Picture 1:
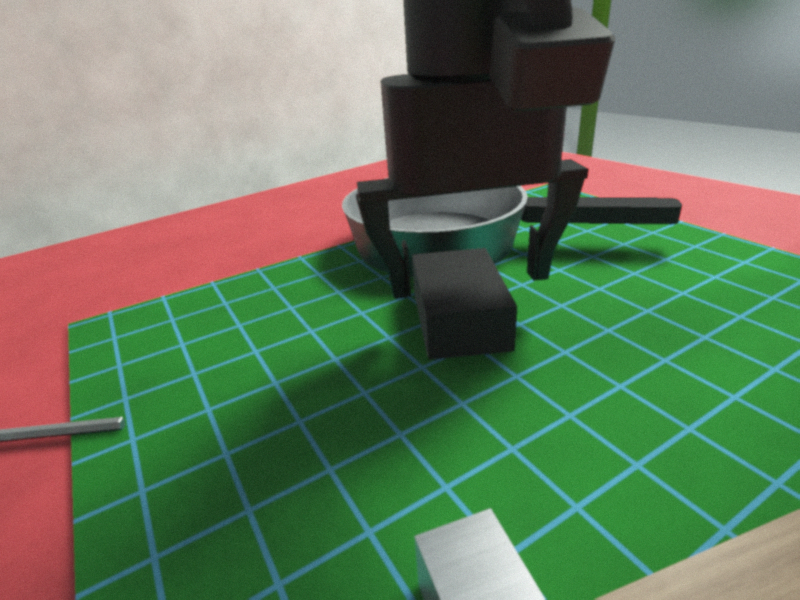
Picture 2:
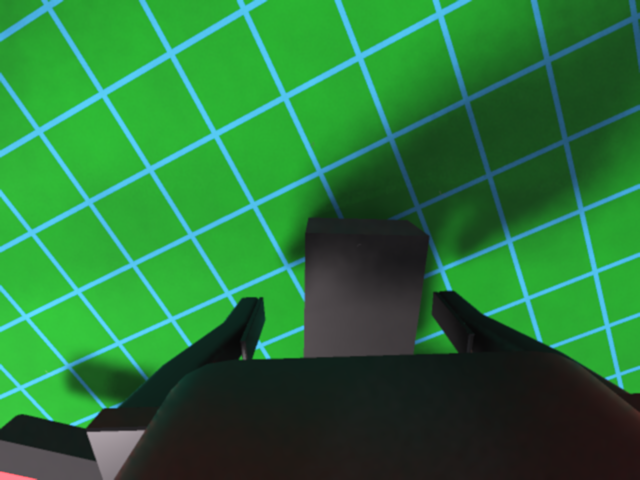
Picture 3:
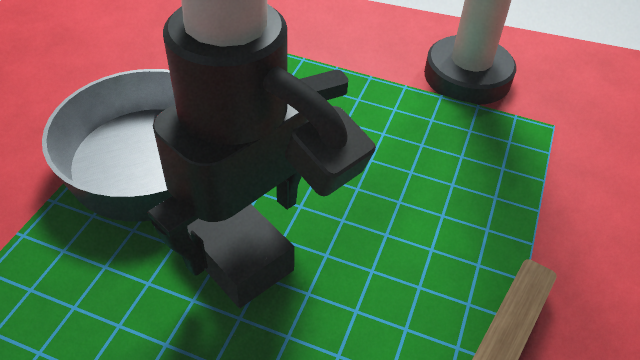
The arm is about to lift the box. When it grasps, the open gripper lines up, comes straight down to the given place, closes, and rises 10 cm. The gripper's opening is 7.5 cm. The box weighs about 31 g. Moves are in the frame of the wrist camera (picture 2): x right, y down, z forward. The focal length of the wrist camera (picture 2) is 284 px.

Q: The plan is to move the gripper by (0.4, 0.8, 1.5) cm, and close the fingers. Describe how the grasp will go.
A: It's held firmly, and lifts cleanly.
